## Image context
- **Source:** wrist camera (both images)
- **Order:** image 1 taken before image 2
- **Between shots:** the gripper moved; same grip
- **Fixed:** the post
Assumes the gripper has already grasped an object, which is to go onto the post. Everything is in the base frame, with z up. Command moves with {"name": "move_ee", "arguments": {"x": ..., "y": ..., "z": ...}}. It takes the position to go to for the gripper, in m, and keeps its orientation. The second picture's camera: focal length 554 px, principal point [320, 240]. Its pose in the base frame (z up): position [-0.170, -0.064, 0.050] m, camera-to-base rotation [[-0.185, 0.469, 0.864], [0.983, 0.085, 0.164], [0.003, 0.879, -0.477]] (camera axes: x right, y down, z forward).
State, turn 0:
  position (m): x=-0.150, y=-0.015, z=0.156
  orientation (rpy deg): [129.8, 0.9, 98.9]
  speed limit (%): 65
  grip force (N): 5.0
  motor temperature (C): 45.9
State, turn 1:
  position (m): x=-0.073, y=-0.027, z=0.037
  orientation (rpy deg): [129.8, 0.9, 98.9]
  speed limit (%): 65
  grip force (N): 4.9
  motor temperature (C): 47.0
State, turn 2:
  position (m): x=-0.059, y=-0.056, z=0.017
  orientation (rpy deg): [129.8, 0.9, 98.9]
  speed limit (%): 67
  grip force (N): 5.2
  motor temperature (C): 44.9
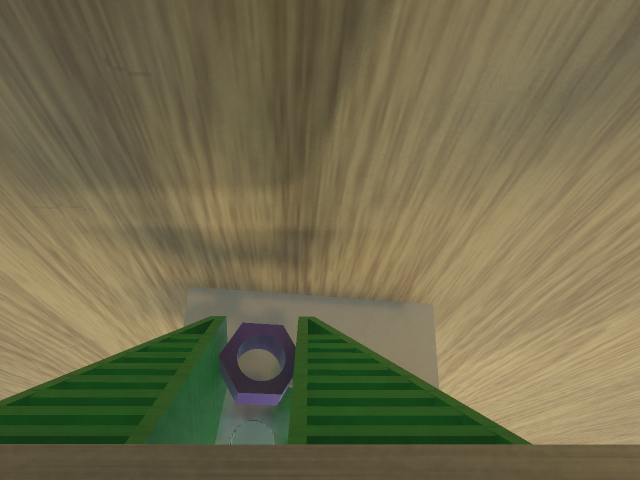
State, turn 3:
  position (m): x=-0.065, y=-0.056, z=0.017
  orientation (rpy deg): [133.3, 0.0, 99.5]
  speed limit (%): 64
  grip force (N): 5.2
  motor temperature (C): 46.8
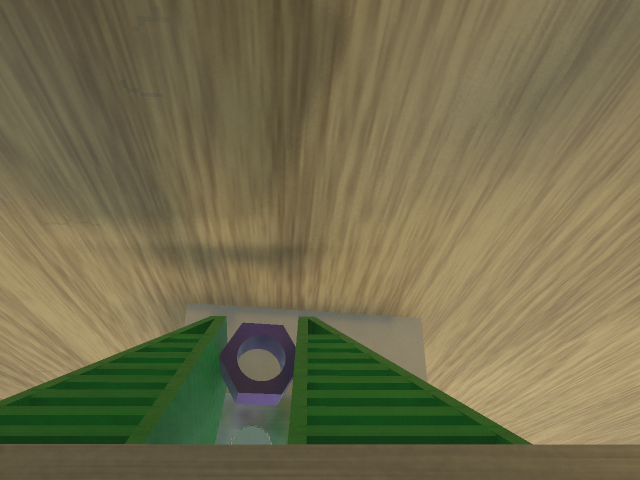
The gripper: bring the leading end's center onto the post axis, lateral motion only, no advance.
{"name": "move_ee", "arguments": {"x": -0.065, "y": -0.056, "z": 0.029}}
